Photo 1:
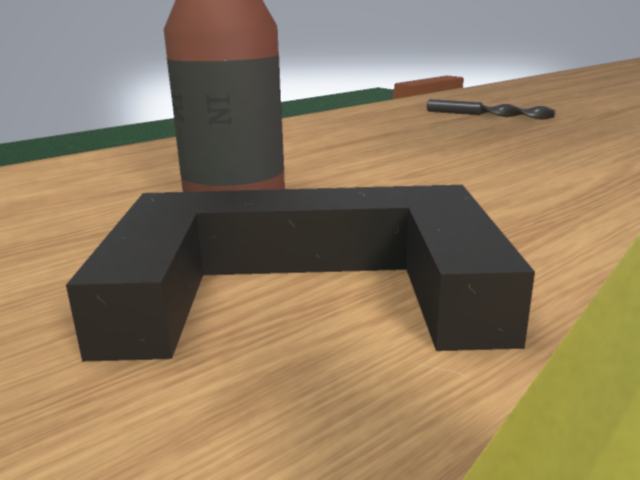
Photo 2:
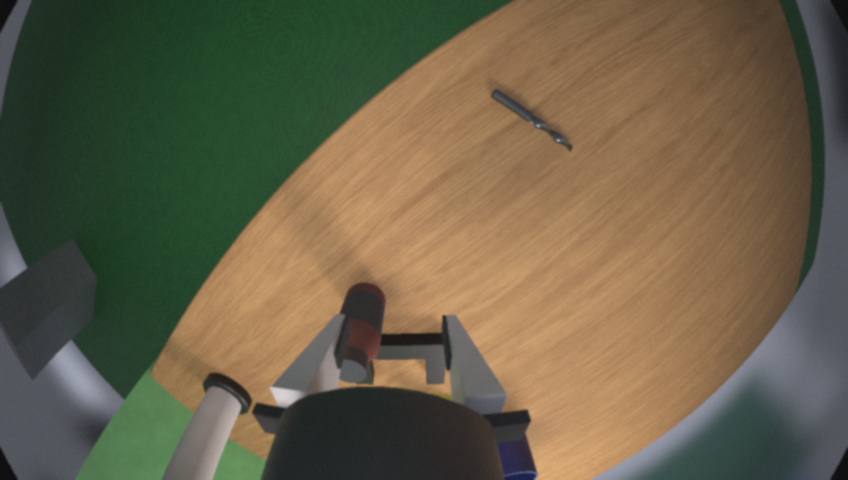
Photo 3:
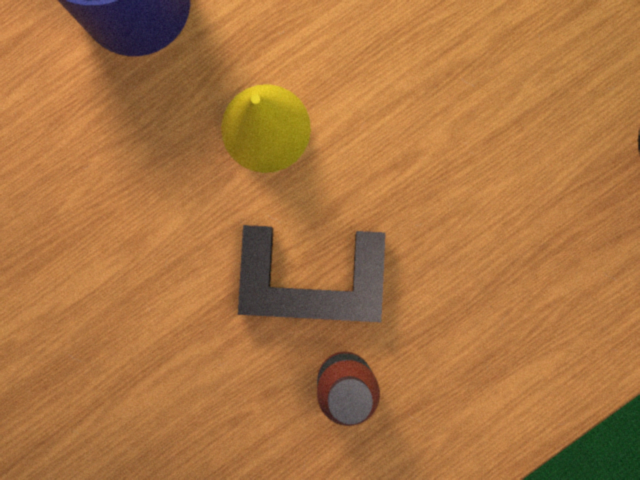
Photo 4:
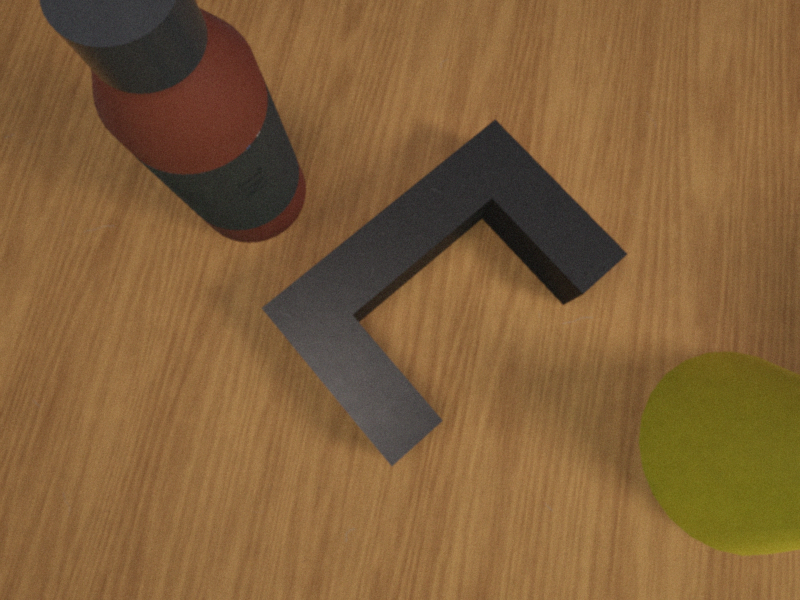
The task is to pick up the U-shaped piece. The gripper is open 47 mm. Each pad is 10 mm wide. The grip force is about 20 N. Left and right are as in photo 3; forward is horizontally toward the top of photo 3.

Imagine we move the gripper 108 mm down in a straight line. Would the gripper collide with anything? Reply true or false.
false
